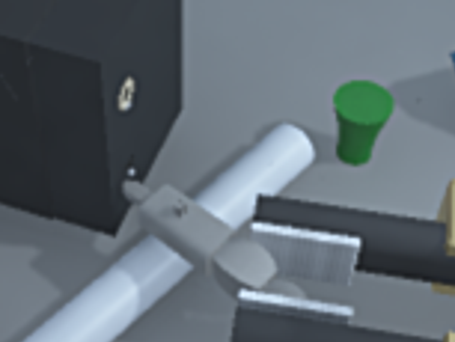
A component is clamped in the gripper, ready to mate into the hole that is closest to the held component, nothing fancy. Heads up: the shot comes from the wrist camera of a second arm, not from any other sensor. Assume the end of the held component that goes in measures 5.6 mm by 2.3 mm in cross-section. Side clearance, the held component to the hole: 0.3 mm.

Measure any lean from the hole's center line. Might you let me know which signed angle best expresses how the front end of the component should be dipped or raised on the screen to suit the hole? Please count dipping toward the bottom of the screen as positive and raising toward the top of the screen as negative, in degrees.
+17°
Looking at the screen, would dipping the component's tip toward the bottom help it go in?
Yes
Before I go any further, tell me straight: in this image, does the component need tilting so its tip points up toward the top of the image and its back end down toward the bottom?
No
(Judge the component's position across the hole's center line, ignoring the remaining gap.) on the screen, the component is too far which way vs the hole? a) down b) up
a
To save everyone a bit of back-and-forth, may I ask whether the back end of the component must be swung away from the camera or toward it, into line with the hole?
Away
